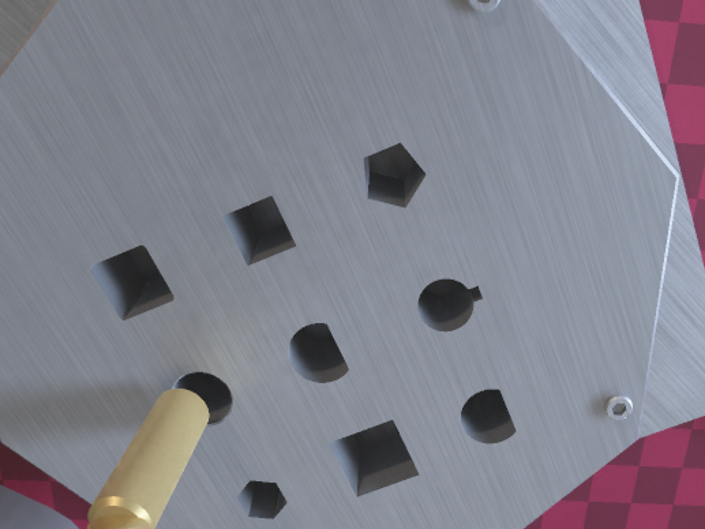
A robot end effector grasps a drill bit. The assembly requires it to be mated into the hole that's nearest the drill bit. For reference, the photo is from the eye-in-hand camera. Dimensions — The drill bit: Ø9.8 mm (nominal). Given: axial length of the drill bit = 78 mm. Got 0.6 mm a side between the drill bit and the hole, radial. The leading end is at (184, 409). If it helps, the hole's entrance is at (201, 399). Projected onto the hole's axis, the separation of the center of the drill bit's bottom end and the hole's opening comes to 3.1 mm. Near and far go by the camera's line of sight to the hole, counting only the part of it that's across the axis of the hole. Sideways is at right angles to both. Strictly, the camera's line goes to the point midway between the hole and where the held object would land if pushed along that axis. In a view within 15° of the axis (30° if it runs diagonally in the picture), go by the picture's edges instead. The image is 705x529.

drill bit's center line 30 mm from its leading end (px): (129, 506)

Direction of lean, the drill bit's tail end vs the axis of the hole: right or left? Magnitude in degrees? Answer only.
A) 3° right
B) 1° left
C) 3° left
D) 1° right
C

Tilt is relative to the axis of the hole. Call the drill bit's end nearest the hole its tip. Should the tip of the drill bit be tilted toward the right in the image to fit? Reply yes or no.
no
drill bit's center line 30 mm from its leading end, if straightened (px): (144, 499)
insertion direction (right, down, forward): [-0.05, -0.50, 0.86]

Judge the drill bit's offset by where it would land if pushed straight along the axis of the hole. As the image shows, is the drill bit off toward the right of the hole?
No

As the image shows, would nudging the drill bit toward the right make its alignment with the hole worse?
No
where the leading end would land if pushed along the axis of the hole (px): (187, 401)

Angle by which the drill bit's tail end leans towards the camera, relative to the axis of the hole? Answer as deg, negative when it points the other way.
-5

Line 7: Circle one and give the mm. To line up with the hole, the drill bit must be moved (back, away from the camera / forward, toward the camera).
Forward, toward the camera, 1.5 mm

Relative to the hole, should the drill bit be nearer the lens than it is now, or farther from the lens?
Nearer
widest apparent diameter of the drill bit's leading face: 44 px
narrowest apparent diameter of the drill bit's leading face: 34 px
